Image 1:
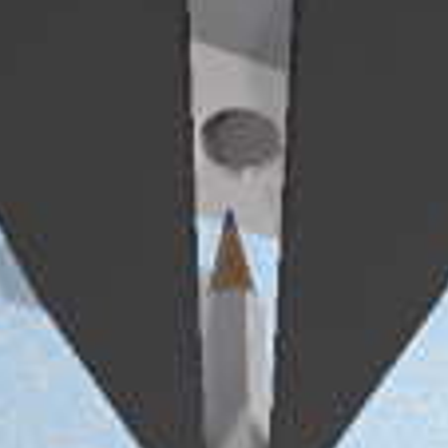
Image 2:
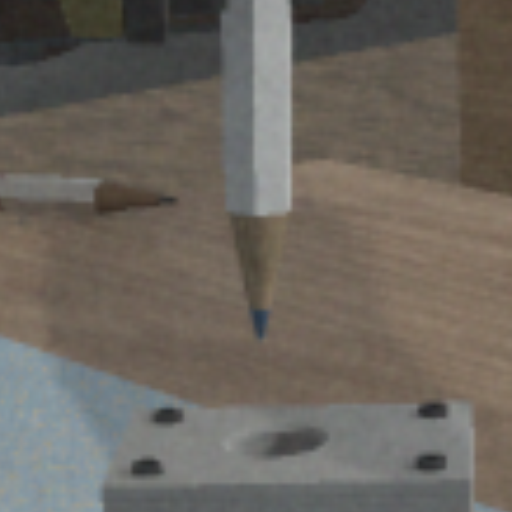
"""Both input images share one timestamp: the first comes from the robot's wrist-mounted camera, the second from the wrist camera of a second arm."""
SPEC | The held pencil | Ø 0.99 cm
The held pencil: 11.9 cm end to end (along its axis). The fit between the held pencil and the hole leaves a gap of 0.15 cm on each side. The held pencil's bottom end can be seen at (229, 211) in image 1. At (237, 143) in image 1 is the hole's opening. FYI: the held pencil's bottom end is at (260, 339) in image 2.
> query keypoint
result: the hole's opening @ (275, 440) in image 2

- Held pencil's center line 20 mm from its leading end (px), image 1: (232, 317)
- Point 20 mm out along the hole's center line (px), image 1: (236, 243)
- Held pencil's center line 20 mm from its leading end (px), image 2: (258, 193)
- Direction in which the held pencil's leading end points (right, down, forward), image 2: [0.00, 0.91, 0.42]
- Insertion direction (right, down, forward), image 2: [0.04, 0.91, 0.41]
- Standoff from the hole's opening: 14.5 mm
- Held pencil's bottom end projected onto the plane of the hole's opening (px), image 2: (265, 439)
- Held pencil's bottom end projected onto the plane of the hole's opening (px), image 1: (229, 139)
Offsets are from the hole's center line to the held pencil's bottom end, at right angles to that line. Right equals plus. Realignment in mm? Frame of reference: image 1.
1.2 mm
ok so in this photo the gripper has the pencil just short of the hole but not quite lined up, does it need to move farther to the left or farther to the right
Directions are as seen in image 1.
farther to the right
